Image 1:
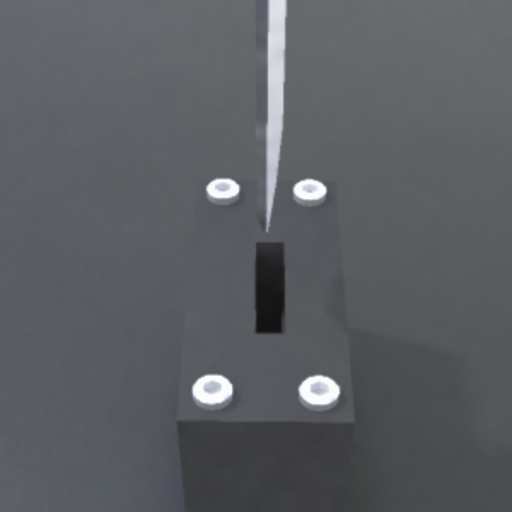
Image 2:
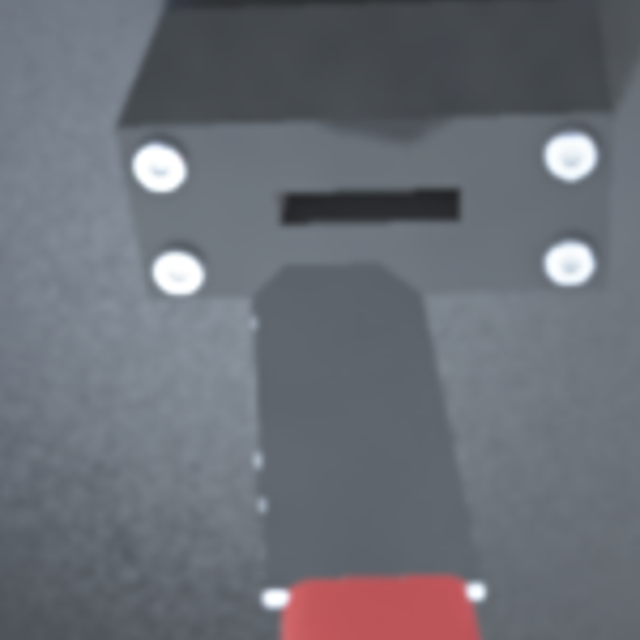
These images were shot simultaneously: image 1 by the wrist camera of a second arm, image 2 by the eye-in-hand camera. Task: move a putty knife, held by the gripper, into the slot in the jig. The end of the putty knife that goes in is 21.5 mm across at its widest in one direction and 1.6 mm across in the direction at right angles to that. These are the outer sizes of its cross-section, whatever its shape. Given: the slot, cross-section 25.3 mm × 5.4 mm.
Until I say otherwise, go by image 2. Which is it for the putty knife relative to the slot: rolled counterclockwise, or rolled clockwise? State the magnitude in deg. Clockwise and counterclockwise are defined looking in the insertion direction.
7 degrees clockwise
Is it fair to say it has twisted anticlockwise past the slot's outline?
No
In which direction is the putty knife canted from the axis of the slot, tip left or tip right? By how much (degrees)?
9 degrees left
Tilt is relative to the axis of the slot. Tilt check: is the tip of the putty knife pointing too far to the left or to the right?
left
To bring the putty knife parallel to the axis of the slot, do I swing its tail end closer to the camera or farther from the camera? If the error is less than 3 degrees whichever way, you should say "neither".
neither
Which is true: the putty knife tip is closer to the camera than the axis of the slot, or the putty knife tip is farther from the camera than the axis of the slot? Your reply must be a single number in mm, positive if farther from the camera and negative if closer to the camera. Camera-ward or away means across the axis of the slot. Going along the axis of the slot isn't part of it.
1
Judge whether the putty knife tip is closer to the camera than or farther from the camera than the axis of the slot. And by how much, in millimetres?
1 mm farther
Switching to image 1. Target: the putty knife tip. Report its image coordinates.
(269,206)
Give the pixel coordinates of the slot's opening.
(270,286)
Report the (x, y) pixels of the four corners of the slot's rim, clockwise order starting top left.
(255,242), (284,242), (285,333), (254,333)
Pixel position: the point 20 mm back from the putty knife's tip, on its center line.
(270,105)
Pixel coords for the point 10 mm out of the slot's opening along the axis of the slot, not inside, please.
(270,239)
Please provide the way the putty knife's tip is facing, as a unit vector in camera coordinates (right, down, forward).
[-0.02, 0.50, 0.87]
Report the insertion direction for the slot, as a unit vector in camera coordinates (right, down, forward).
[-0.02, 0.62, 0.78]
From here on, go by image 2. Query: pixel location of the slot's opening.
(368,206)
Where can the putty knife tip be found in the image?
(333,266)
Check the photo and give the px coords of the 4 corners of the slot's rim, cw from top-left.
(274,192), (460,187), (461,221), (279,225)
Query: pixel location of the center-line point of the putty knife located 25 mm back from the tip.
(348,383)
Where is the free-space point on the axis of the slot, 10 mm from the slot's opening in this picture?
(363,246)
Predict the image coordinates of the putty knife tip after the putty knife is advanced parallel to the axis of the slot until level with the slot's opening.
(341,209)
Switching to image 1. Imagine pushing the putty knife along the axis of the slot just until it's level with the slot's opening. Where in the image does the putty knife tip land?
(268,272)
